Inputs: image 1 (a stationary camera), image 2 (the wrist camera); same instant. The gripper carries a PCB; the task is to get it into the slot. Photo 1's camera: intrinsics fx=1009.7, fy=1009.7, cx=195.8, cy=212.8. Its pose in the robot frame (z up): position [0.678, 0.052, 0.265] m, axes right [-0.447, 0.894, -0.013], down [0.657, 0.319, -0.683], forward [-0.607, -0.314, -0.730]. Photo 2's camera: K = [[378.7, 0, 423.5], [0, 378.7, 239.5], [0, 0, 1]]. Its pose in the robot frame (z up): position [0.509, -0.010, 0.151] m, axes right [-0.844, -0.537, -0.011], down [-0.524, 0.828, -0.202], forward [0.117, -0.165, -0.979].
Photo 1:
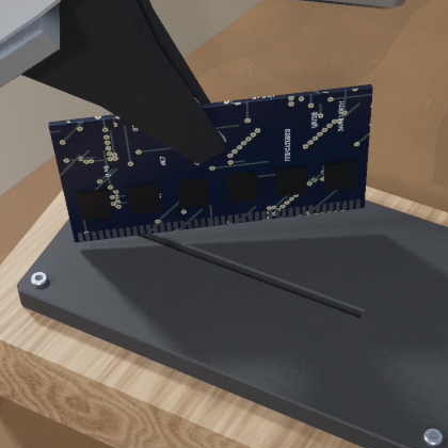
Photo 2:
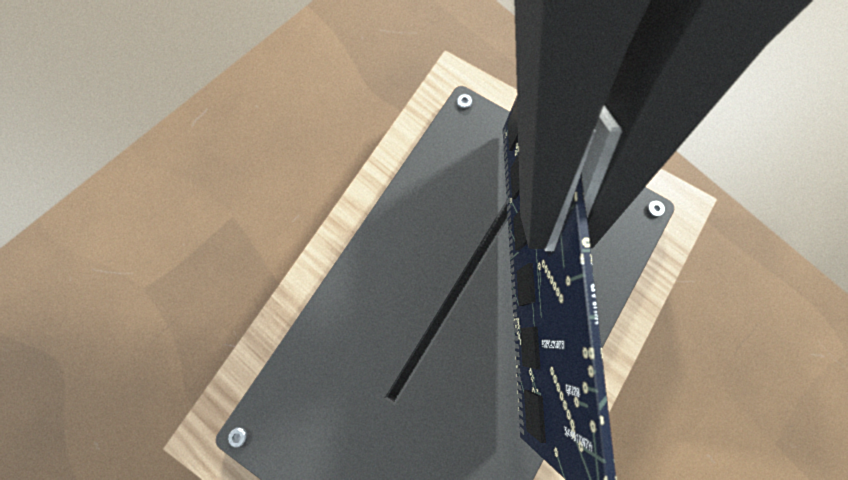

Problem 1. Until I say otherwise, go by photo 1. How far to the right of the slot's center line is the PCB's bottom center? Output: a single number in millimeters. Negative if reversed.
-0.4
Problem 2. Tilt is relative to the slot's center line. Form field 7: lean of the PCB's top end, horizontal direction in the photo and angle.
Left, 3°
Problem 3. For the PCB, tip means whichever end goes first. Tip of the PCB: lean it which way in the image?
Left
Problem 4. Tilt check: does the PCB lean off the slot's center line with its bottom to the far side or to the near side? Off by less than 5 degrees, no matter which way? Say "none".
none
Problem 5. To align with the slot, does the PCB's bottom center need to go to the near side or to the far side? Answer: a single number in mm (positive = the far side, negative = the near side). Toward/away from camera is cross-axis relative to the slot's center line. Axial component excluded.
-10.8
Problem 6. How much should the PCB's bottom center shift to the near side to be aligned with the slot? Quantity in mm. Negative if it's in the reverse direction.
+10.8
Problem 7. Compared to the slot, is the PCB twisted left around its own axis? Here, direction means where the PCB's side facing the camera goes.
no
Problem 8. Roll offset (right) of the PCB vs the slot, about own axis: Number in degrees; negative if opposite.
+32
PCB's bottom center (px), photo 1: (219, 223)
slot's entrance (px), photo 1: (220, 261)
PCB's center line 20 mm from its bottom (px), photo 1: (216, 174)
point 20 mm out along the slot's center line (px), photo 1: (221, 214)
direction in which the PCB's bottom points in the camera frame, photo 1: [0.07, 0.70, 0.71]
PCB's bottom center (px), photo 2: (513, 267)
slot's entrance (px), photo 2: (472, 266)
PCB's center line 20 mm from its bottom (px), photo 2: (535, 251)
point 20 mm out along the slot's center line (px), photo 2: (482, 255)
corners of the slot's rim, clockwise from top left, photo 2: (539, 150), (546, 154), (396, 398), (389, 393)
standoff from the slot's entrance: 4.5 mm
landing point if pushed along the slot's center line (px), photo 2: (509, 269)
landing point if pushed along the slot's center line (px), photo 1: (219, 234)
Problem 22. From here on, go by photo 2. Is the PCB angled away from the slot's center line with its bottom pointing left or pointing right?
left
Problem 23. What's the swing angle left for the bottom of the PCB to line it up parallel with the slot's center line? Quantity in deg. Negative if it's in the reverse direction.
-2
